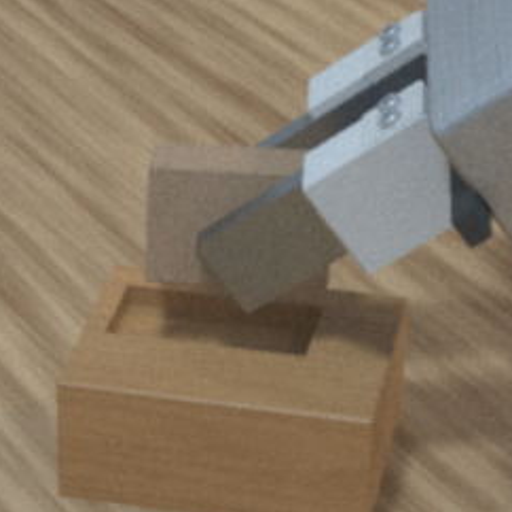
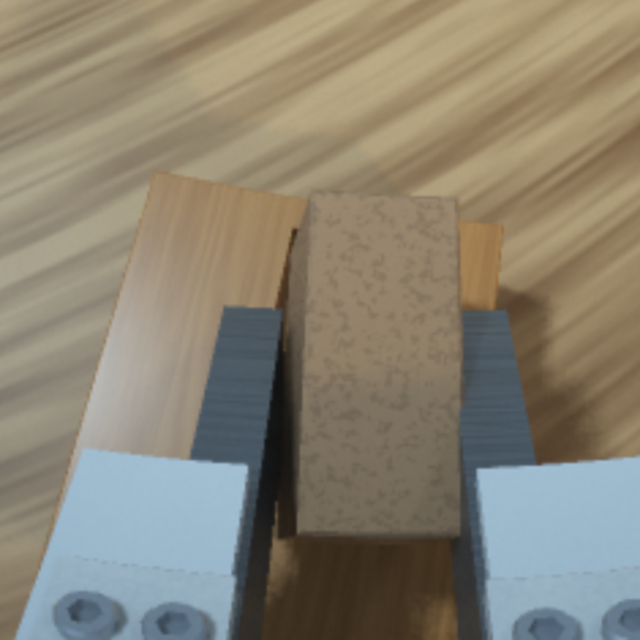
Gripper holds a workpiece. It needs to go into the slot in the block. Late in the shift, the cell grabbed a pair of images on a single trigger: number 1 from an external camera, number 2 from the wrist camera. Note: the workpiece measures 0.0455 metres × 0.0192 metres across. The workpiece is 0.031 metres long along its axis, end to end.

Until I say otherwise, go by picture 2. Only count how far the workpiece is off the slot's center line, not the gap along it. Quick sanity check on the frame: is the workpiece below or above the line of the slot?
Below

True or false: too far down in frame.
True

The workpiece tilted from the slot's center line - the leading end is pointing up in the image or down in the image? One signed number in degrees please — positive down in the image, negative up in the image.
-1

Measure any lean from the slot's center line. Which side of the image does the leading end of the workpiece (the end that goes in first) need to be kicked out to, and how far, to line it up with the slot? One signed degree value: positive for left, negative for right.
-9°

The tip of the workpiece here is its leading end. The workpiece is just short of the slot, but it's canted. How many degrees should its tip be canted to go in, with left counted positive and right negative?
-9°

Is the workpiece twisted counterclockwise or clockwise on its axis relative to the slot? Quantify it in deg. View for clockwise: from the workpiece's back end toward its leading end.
8 degrees counterclockwise

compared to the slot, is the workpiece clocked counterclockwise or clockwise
counterclockwise

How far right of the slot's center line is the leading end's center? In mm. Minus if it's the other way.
+1.7
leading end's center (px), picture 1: (237, 274)
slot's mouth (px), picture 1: (214, 319)
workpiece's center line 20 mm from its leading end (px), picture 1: (241, 198)
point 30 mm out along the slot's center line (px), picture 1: (216, 214)
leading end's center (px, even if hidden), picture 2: (349, 398)
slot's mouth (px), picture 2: (339, 379)
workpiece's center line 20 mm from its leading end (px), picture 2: (371, 374)
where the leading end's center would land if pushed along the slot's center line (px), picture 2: (350, 411)
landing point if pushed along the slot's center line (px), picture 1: (236, 317)
